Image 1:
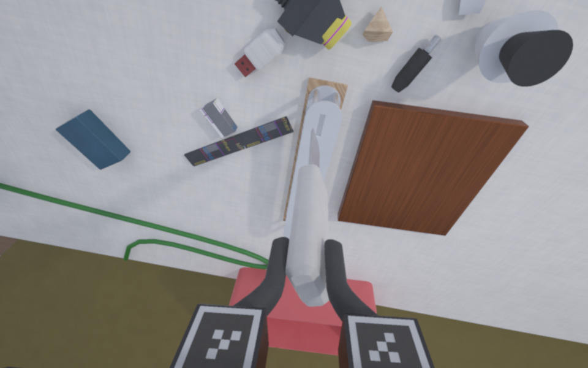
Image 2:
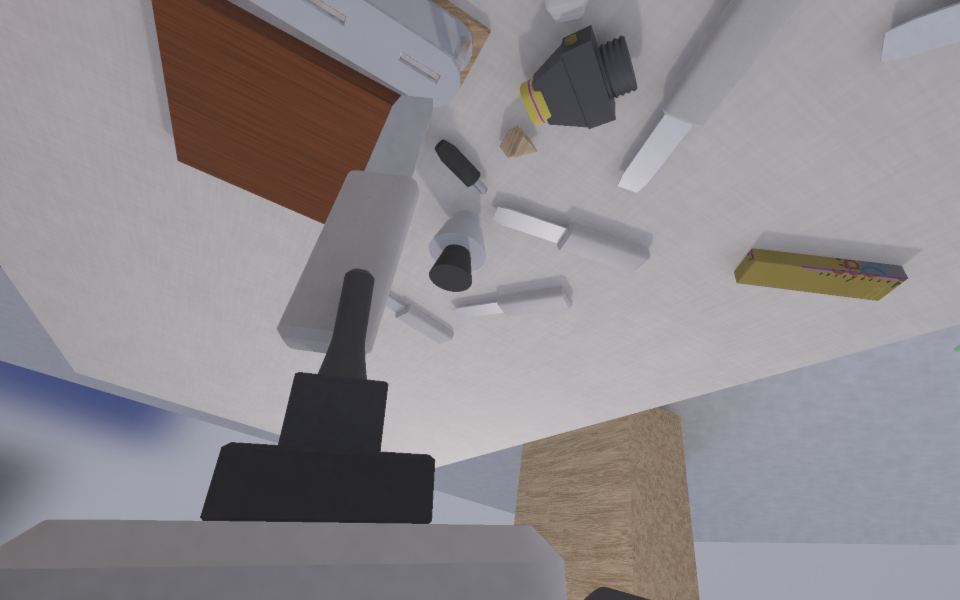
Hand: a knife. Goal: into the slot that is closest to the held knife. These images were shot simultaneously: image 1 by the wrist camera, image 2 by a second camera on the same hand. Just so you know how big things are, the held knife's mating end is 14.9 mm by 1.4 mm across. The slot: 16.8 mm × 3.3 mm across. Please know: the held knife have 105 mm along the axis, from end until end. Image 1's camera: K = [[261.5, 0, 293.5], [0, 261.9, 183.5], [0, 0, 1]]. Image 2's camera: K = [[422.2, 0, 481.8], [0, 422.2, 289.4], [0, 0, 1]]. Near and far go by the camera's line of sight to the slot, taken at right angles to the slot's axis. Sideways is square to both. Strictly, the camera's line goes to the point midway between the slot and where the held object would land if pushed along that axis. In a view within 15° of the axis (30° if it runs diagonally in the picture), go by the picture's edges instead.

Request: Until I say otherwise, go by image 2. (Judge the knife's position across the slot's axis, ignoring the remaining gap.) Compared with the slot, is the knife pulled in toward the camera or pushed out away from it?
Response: Pulled in
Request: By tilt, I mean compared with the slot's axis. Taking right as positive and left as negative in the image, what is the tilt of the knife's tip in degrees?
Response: -3°
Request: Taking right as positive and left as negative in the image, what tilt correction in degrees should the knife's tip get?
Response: 3°
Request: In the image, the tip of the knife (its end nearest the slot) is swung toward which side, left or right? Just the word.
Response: left
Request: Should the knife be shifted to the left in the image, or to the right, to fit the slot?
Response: It should be shifted to the left.
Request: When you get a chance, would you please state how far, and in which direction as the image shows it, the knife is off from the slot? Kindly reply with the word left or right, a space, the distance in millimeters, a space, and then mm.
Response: right 4.3 mm
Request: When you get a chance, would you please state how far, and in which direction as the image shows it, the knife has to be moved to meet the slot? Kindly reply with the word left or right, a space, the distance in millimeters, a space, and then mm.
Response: left 4.3 mm
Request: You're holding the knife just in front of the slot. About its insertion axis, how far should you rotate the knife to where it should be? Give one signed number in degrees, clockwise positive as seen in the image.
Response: +27°
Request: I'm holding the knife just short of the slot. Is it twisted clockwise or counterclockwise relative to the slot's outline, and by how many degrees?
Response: Counterclockwise, 27 degrees.
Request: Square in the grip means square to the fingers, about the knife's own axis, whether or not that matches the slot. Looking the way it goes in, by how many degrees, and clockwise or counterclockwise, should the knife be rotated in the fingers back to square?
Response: It should be rotated 18° clockwise back to square.
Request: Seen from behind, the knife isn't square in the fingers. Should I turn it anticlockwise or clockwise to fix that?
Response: clockwise
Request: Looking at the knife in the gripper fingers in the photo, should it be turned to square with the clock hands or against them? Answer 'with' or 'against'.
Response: with
